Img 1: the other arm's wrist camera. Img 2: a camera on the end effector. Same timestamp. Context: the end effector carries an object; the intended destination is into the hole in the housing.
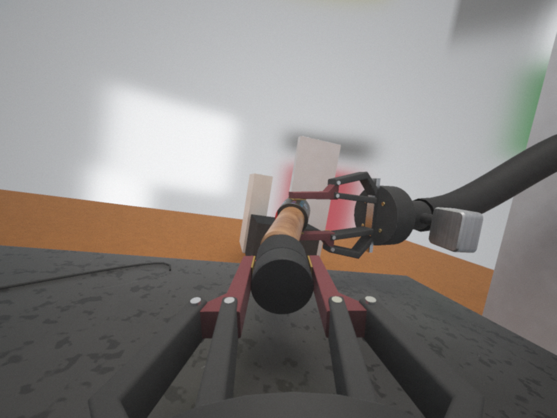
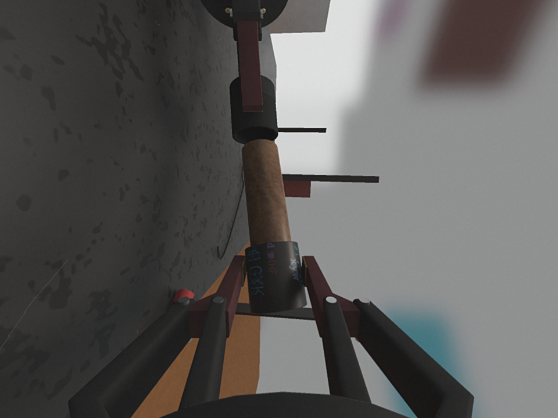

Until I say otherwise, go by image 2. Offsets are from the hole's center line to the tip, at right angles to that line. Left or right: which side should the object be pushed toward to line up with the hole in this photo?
left

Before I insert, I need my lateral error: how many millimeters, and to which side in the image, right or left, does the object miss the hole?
2.6 mm, right

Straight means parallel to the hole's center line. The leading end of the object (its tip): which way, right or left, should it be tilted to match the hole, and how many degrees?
Right, 2.3°

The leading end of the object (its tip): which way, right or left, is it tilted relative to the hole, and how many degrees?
Left, 2.3°

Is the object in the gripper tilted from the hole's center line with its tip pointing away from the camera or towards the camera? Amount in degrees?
away, 10.9 degrees

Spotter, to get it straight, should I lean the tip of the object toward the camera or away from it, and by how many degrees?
Toward the camera, 10.9°

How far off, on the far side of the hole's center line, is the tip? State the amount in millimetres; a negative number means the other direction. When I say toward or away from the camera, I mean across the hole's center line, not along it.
2.7

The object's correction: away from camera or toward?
Toward the camera.
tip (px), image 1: [277, 249]
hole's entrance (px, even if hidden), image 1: [281, 257]
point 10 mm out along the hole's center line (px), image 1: [281, 251]
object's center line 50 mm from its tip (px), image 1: [287, 227]
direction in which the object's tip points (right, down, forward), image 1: [-0.19, 0.25, -0.95]
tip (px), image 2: [259, 148]
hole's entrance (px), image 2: [255, 136]
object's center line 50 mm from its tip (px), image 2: [266, 208]
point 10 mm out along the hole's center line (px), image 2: [256, 148]
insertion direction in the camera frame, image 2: [-0.08, -0.99, 0.11]
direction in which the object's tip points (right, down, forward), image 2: [-0.13, -0.95, 0.29]
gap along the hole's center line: 8.4 mm
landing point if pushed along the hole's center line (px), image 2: [258, 137]
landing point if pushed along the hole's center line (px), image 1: [277, 253]
